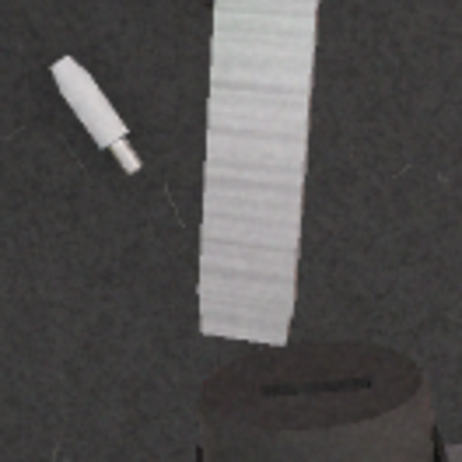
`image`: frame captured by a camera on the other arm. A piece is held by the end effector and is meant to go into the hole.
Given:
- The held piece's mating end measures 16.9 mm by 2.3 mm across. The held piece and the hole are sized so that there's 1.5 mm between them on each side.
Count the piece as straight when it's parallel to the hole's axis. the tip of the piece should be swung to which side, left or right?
right
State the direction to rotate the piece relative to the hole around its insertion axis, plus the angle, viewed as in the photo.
counterclockwise, 13.7°
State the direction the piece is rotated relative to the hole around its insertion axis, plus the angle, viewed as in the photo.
clockwise, 13.7°
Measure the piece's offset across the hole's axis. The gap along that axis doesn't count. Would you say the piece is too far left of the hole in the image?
Yes
